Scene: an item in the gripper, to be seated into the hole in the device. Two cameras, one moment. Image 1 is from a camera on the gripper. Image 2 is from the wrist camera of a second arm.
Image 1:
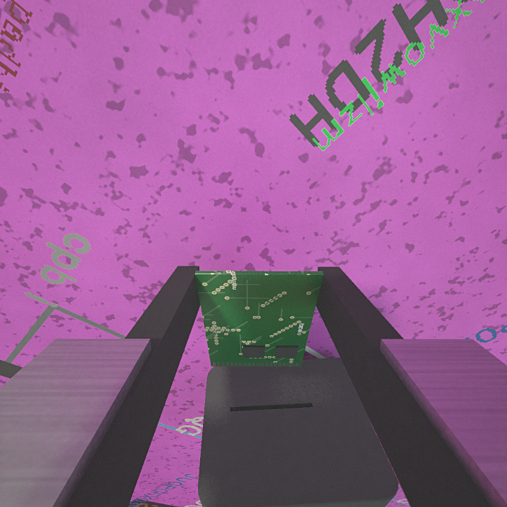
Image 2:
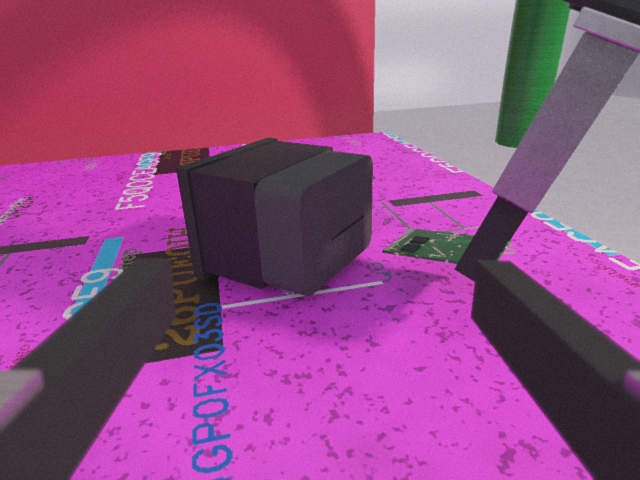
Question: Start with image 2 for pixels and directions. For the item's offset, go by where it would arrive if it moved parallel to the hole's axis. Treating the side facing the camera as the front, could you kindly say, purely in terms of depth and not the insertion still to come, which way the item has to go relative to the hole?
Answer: Toward the front
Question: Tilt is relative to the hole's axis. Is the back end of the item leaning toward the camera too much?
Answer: Yes
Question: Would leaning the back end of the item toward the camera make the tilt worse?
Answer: Yes
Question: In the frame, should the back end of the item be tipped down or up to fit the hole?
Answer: down
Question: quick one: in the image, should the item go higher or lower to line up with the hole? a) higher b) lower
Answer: a
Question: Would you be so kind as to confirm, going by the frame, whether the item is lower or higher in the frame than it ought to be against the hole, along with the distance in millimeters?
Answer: Lower, 1 mm
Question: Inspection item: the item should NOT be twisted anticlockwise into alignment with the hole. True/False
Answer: False
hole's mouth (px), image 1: (271, 407)
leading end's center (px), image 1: (255, 365)
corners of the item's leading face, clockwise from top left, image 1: (211, 363), (299, 363), (300, 366), (211, 366)
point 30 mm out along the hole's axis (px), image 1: (273, 374)
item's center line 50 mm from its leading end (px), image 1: (258, 296)
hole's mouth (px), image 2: (348, 227)
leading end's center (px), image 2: (397, 239)
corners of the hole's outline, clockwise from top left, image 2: (331, 238), (363, 214), (363, 217), (331, 241)
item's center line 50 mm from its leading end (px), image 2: (479, 250)
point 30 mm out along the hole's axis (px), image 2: (392, 236)
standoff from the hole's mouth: 30 mm
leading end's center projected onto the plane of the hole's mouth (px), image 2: (354, 230)
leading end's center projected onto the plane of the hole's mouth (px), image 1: (256, 397)
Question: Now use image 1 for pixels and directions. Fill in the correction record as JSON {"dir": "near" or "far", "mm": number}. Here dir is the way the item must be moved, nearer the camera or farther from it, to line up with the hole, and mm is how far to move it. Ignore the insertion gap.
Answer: {"dir": "near", "mm": 5}
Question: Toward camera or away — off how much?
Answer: 5 mm away from the camera.
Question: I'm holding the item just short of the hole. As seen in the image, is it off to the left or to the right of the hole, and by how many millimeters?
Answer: To the left, 8 mm
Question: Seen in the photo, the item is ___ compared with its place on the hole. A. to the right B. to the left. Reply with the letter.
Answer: B
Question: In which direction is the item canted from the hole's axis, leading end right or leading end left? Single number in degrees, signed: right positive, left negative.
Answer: -2
